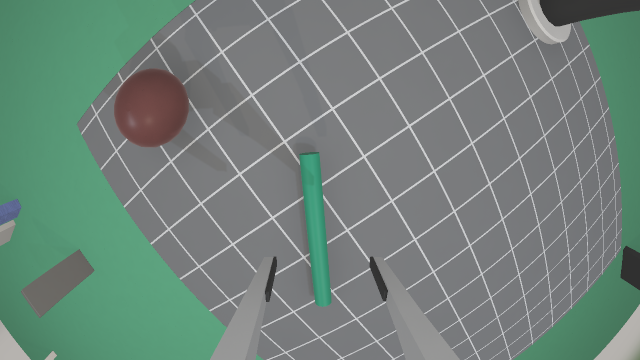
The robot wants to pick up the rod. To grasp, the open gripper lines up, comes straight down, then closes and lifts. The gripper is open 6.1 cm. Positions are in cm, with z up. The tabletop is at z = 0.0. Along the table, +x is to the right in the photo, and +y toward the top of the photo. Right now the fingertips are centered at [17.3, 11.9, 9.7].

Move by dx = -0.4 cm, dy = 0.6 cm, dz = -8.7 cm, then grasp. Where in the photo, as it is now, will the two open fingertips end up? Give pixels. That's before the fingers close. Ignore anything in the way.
[282, 209] and [347, 210]

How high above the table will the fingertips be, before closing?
1.0 cm

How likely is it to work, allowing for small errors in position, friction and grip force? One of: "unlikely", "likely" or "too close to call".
too close to call

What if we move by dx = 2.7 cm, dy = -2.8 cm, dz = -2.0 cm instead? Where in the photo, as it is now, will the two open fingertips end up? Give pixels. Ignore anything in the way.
[317, 280] and [394, 278]

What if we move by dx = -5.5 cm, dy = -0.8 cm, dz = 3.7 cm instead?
[180, 298] and [282, 307]
